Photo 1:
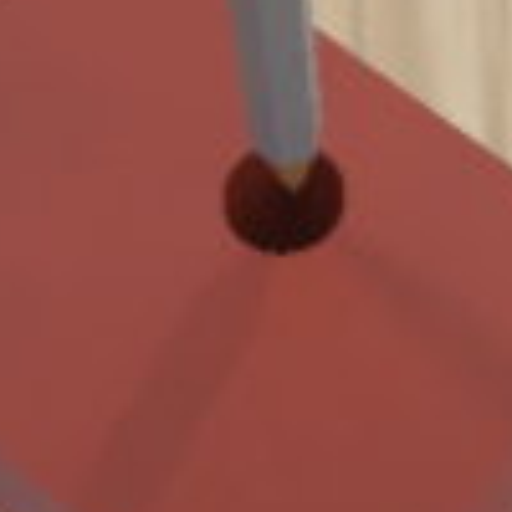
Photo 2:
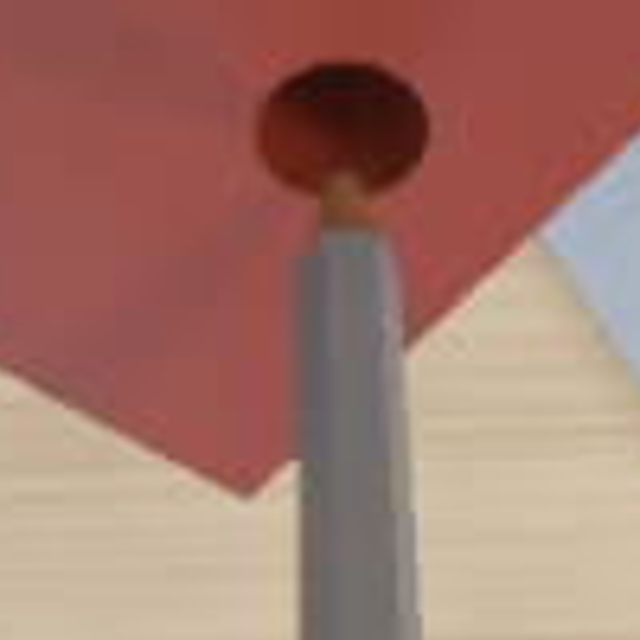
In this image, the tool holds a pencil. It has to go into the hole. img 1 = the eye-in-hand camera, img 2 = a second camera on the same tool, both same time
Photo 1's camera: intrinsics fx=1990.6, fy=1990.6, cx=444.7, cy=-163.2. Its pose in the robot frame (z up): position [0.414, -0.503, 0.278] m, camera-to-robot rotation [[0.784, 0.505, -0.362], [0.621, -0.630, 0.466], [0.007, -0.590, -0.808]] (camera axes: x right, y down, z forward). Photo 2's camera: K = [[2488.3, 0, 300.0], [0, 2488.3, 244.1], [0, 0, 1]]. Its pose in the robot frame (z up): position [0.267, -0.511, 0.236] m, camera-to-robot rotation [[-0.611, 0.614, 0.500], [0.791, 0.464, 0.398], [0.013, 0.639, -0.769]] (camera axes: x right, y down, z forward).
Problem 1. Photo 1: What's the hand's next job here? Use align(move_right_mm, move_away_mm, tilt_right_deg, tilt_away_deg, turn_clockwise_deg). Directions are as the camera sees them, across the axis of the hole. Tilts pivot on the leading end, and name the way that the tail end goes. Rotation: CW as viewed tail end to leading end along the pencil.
align(-1.1, 0.3, 0, 0, 0)

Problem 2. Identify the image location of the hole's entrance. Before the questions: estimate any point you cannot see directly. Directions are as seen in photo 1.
(283, 197)

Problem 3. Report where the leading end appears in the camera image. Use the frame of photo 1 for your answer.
(293, 190)

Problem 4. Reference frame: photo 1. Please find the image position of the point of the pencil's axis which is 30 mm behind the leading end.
(275, 36)

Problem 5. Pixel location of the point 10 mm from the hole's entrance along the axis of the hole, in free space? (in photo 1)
(277, 150)

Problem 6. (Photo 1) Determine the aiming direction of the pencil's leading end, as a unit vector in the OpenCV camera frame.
[-0.01, 0.59, 0.81]

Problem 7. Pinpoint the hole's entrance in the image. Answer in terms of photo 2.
(341, 132)

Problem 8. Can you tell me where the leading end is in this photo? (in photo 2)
(341, 158)

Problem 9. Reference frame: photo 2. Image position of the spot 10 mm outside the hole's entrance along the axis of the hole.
(345, 222)

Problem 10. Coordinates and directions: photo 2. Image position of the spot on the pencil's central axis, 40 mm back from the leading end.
(358, 581)

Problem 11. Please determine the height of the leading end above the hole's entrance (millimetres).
2 mm

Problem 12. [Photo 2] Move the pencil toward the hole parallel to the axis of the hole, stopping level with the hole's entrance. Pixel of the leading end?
(340, 145)

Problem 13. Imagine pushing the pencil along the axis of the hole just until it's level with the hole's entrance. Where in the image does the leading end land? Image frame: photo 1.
(294, 198)
